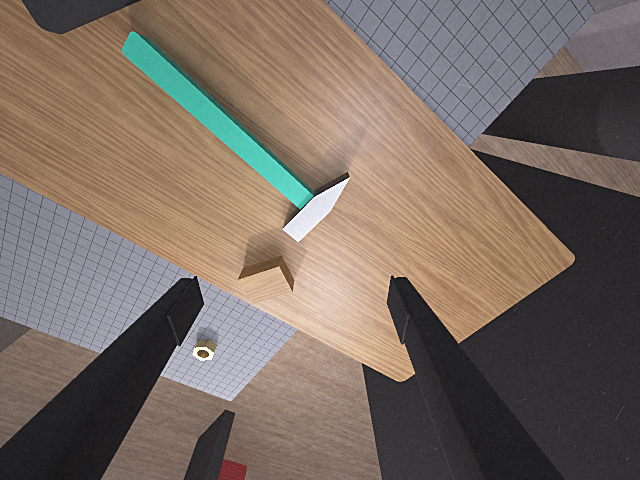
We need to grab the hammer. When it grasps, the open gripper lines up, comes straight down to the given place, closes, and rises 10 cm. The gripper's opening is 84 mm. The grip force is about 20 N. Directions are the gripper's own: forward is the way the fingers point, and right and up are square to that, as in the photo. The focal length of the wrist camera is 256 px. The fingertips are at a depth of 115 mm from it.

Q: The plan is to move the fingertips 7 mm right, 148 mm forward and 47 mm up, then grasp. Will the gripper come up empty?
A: Yes

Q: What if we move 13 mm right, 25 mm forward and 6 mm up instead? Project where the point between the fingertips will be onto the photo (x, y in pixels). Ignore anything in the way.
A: (322, 249)

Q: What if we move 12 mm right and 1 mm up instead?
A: (321, 287)
